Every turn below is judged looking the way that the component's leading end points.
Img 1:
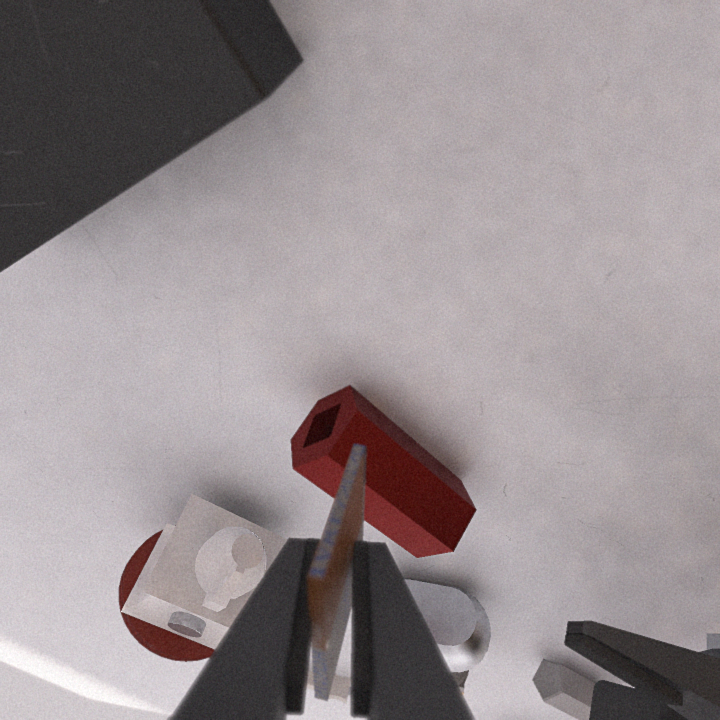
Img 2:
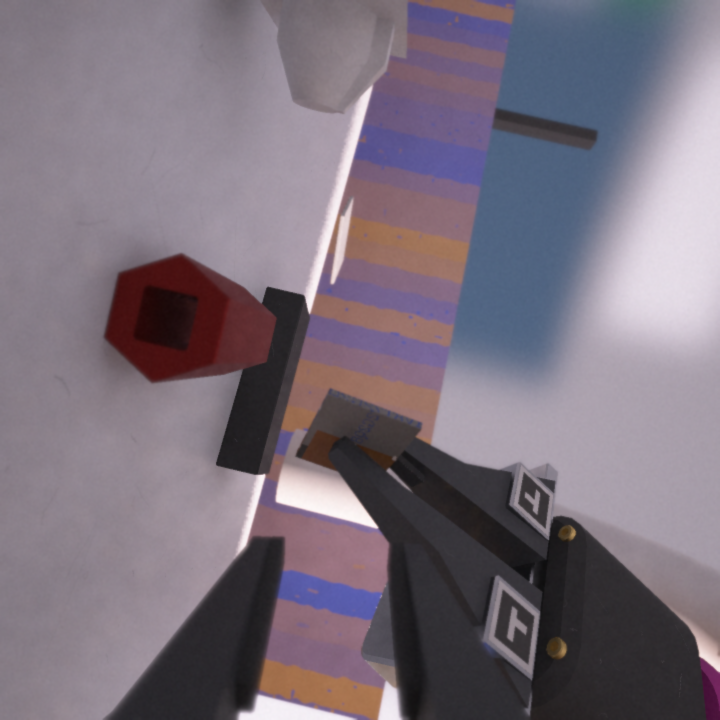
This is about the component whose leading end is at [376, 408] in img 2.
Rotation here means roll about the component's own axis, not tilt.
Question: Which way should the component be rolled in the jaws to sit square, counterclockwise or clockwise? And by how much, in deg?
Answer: counterclockwise, 12°

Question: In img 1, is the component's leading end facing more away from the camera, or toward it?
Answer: away

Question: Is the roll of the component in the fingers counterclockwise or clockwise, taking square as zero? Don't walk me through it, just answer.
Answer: clockwise
